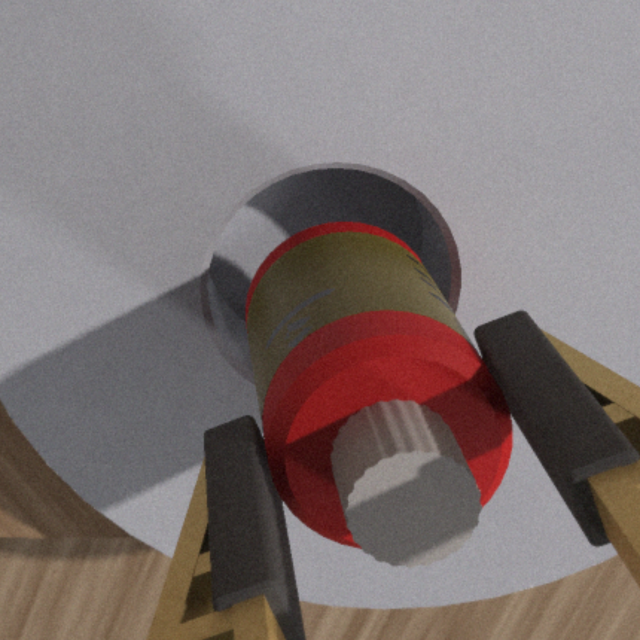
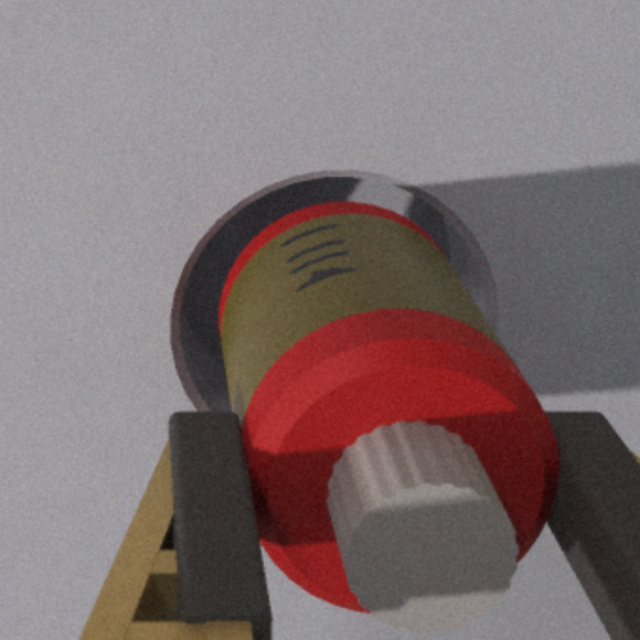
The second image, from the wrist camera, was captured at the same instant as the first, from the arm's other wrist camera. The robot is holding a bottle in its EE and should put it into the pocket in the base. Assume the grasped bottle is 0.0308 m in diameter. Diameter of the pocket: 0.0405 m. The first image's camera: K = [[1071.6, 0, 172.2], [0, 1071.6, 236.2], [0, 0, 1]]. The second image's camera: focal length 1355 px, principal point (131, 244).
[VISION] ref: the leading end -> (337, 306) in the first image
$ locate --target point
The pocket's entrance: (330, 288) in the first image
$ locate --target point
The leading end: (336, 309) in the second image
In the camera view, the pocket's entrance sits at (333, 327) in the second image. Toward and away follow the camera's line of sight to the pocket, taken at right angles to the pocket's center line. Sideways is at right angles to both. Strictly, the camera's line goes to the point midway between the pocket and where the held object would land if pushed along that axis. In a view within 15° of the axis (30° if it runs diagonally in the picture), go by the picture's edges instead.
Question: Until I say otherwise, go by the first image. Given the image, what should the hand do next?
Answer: It's lined up and straight, so guide it straight in.

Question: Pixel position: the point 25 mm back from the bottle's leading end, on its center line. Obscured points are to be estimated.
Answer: (362, 374)

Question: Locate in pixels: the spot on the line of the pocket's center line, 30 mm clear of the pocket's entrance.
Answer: (360, 369)

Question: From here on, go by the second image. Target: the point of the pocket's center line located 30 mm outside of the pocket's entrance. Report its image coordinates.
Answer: (372, 432)

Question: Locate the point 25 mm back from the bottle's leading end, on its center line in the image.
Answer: (368, 393)

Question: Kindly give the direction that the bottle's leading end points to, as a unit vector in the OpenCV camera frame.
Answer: [0.00, -0.33, 0.94]

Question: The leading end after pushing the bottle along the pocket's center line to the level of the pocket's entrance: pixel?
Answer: (335, 306)

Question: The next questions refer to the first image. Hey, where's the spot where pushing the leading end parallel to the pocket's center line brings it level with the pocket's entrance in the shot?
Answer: (336, 303)
